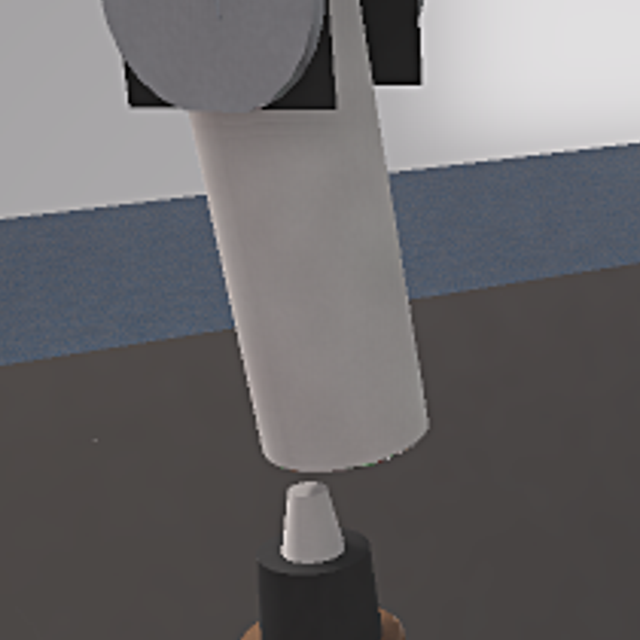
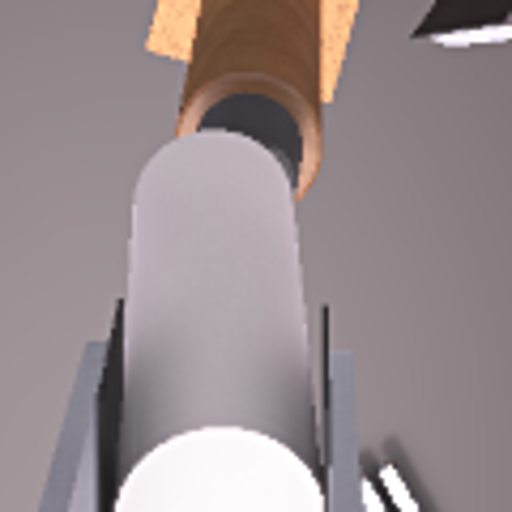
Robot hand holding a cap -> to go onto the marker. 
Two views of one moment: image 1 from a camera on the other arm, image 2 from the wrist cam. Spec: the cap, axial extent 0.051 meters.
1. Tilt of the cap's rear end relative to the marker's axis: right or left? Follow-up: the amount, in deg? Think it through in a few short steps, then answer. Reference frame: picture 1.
Leading end at (346, 437)
30 mm back along its center line: (294, 168)
If it were straight, that would be at (323, 163)
The difference has a component of 29.4 px left
At about 9.86 px/mm, that's 29.4 / 9.86 = 3.0 mm
Its rear end leans asin(3.0 / 30) = 6° that way, so its leading end points right
Answer: 6° left
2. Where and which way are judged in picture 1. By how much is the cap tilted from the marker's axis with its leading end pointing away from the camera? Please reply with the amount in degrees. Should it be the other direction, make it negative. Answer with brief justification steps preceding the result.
If it were straight, the cap would be seen about 70° from end-on
It's seen about 68° from end-on
Its rear end leans 70 - 68 = 2° closer to the camera, so its leading end points farther from the camera
Answer: 2
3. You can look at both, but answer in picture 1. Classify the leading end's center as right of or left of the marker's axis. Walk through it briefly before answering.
Leading end at (346, 437), marker at (307, 489)
Gap along the axis ≈ 5.3 mm
Pushed straight on, it lands at (350, 482)
Its miss has a component of 42.8 px right
Scale that way ≈ 8.98 px/mm
Offset = 42.8 / 8.98 = 4.8 mm
Answer: right
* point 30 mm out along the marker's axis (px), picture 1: (281, 220)
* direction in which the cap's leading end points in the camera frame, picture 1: [0.13, 0.90, 0.42]
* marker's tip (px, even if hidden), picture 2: (242, 215)
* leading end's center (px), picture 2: (213, 204)
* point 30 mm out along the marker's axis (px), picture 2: (229, 356)
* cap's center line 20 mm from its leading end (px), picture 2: (215, 309)
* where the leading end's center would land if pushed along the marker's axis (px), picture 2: (215, 183)
